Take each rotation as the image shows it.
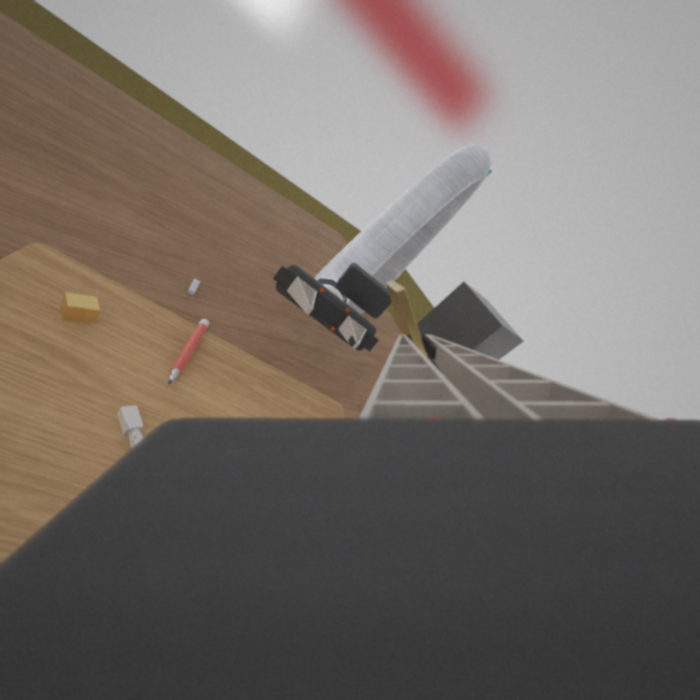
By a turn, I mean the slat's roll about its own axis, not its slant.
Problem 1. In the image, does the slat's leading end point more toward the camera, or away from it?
away
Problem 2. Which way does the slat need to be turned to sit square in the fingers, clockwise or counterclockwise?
clockwise
